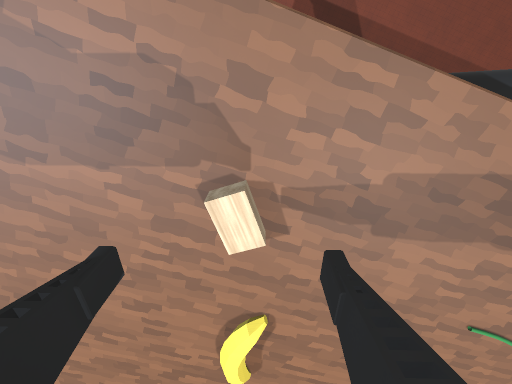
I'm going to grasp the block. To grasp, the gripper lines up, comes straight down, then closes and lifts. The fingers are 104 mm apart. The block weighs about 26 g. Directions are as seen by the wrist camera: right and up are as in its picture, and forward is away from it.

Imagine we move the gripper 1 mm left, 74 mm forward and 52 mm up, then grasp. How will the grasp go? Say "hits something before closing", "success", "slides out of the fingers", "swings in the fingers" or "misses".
slides out of the fingers

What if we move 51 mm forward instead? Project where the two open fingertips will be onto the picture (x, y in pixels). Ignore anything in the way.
[161, 240] and [301, 242]

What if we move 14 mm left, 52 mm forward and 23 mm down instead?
[143, 270] and [282, 273]

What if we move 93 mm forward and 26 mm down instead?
[180, 259] and [292, 261]

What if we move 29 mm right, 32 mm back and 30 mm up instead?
[147, 208] and [422, 212]

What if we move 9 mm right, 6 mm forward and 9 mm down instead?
[143, 273] and [334, 277]

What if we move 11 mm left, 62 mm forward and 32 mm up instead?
[153, 196] and [284, 198]

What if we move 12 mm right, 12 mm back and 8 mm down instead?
[133, 286] and [355, 290]

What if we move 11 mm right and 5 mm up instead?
[141, 250] and [342, 254]
